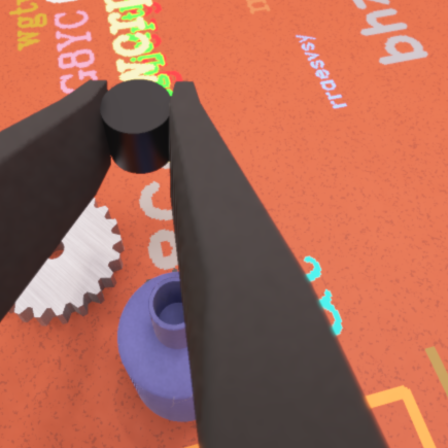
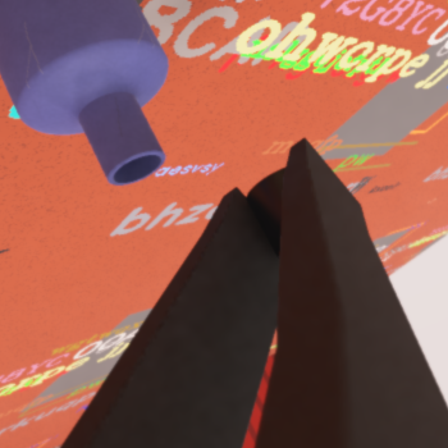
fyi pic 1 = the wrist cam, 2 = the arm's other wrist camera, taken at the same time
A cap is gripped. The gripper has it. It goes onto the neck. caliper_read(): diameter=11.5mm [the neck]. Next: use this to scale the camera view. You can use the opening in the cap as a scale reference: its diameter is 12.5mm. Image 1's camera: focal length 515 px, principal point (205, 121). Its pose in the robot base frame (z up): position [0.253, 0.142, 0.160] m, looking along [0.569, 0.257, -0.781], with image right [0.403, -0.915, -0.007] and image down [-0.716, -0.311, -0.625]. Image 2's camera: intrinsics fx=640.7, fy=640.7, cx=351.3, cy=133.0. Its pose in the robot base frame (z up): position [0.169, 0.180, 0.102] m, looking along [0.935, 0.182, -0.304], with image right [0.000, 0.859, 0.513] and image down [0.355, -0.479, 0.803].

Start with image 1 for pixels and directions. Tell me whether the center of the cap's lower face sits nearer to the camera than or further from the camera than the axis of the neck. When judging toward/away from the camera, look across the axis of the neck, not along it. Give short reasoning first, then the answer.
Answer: Image 1: leading end at (142, 147), neck at (174, 302)
Image 2: leading end at (276, 182), neck at (137, 169)
Let g be the gap along the axis, d the offset away from image 1's camera, and s the offset to the right in image 1
s ≈ -1.4 mm
In image 1 it looks 37.2 mm out along the axis: 0.34 g + 0.94 d + 0.02 s = 37.2
In image 2 it looks 16.6 mm out along the axis: 0.91 g + 0.3 d + 0.28 s = 16.6
Solving: g = 6.4 mm, d = 37.3 mm
Answer: Further
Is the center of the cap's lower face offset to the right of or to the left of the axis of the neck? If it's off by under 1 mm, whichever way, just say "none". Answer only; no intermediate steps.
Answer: Left
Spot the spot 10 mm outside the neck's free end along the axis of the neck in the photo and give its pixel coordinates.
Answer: (172, 284)
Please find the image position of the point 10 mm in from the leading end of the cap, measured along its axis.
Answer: (139, 122)
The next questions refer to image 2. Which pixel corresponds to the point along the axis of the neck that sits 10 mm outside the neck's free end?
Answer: (159, 213)
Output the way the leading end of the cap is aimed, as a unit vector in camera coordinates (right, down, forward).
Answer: [-0.50, -0.81, 0.30]
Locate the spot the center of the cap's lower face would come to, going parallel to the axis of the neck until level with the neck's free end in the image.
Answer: (263, 159)
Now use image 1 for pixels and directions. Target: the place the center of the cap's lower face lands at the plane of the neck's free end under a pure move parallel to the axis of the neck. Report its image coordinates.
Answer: (145, 162)
